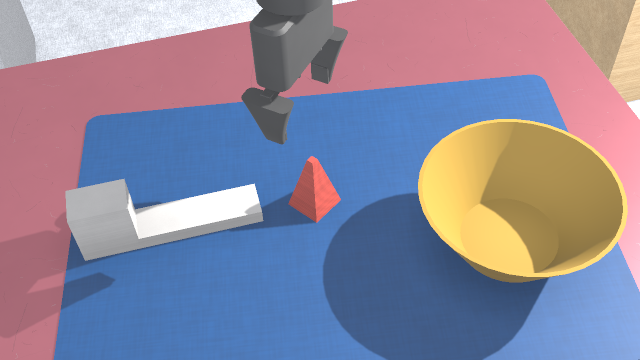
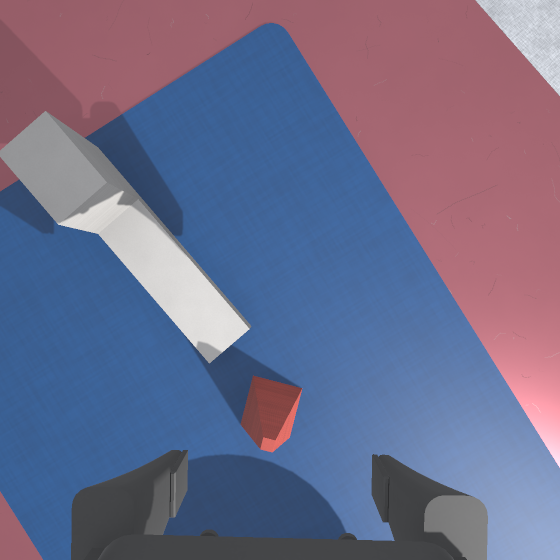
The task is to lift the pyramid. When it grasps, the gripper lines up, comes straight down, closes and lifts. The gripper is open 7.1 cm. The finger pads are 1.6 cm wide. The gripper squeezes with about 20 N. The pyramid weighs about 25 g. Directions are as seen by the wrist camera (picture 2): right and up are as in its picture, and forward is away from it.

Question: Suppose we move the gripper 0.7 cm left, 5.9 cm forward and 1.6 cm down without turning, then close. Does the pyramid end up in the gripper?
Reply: Yes
